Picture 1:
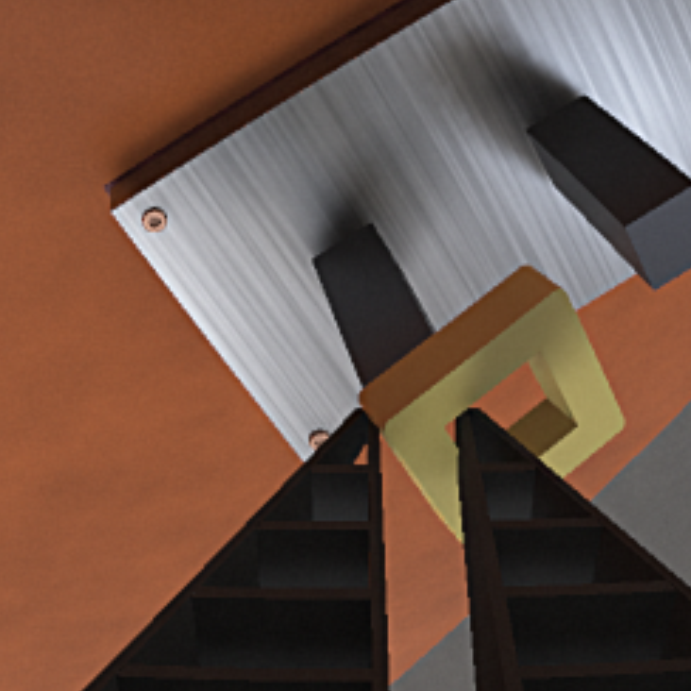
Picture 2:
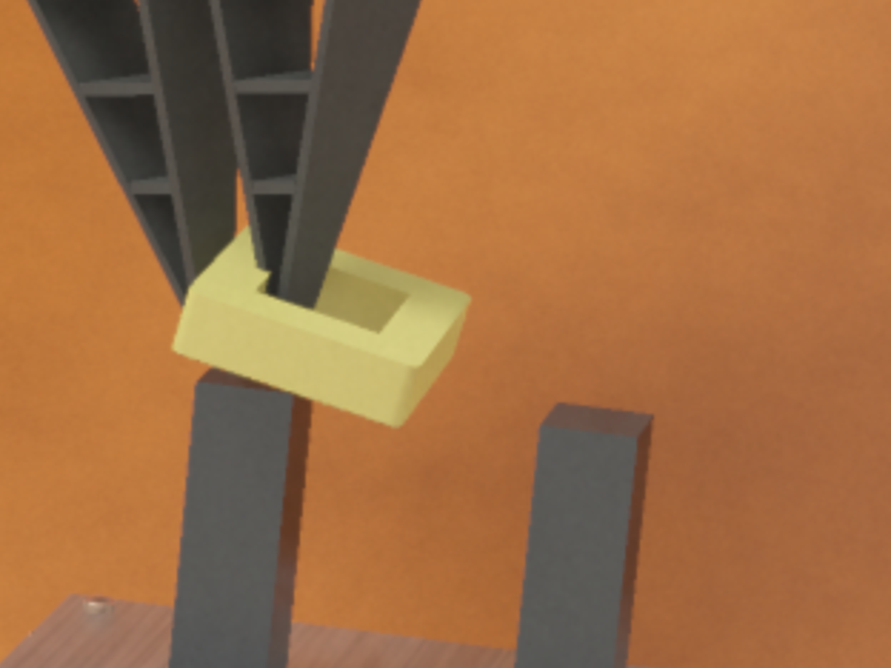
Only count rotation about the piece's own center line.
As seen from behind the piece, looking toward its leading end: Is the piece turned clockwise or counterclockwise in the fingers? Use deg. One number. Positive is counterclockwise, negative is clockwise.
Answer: 29
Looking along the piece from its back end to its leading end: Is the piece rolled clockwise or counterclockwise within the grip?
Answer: counterclockwise
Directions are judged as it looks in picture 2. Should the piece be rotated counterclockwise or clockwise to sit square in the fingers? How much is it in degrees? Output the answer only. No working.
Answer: 29° clockwise
